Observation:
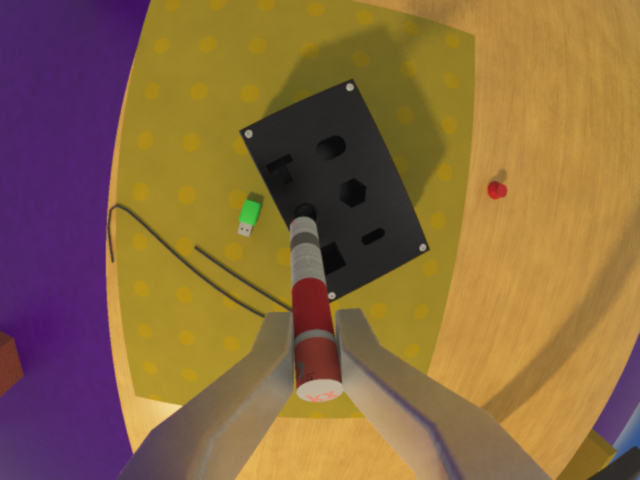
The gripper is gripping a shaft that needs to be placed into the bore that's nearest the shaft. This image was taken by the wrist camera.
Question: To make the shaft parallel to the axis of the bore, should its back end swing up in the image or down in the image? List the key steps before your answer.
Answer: Leading end at [303, 228]
50 mm back along its center line: [309, 291]
If it were straight, that would be at [309, 249]
The difference has a component of 45.2 px down in the image
At about 2.44 px/mm, that's 45.2 / 2.44 = 18.5 mm
Its back end leans asin(18.5 / 50) = 22° that way, so its leading end points up in the image
=> Up
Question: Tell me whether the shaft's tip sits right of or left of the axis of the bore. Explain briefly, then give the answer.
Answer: Leading end at [303, 228], bore at [306, 216]
Gap along the axis ≈ 43.2 mm
Pushed straight in, it lands at [300, 218]
Its miss has a component of 6.3 px left
Scale that way ≈ 1.48 px/mm
Offset = 6.3 / 1.48 = 4.3 mm
=> Left
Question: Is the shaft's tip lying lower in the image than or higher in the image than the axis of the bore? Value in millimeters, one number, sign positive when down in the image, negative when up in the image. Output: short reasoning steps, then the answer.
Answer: Leading end at [303, 228], bore at [306, 216]
Gap along the axis ≈ 43.2 mm
Pushed straight in, it lands at [300, 218]
Its miss has a component of 2.1 px down in the image
Scale that way ≈ 1.47 px/mm
Offset = 2.1 / 1.47 = 1.4 mm
=> 1.4
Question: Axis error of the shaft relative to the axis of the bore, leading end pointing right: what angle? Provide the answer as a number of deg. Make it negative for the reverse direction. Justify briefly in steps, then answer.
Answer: Leading end at [303, 228]
50 mm back along its center line: [309, 291]
If it were straight, that would be at [309, 249]
The difference has a component of 0.0 px left
At about 2.55 px/mm, that's 0.0 / 2.55 = 0.0 mm
Its back end leans asin(0.0 / 50) = 0° that way
=> 0
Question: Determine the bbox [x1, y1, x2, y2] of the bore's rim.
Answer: [295, 205, 317, 227]
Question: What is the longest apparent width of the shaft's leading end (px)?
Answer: 27
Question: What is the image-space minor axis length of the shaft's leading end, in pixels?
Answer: 23
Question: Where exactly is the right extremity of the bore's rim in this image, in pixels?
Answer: [317, 216]
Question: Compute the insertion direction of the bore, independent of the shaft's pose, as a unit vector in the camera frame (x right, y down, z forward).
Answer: [-0.11, -0.17, 0.98]
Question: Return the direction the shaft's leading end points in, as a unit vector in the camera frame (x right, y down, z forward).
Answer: [-0.10, -0.52, 0.85]
